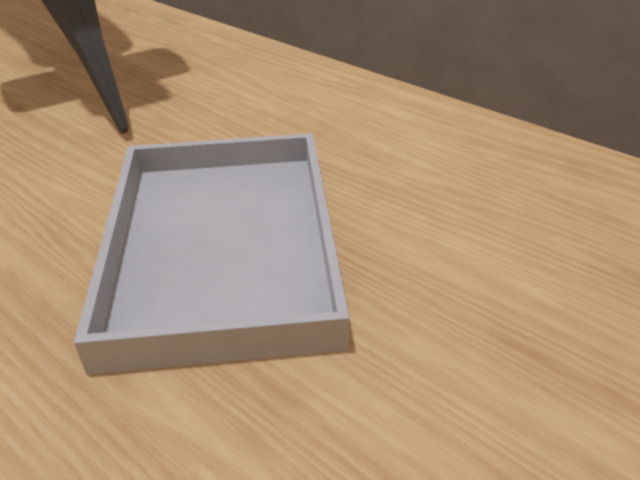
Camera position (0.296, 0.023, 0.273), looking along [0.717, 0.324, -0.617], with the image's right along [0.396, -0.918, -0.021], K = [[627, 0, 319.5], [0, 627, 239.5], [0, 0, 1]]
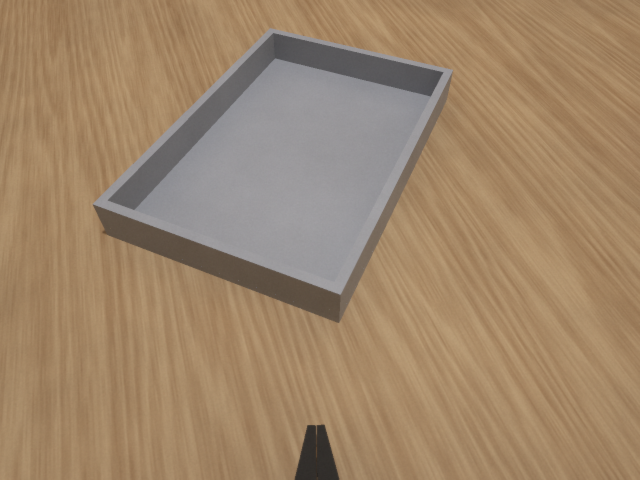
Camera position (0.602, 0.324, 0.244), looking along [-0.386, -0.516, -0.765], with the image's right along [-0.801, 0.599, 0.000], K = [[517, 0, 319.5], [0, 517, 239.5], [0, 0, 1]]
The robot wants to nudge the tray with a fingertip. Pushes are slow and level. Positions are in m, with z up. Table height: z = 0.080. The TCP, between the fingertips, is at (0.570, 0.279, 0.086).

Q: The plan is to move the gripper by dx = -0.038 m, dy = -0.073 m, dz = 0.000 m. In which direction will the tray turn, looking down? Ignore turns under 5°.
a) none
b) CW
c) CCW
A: a
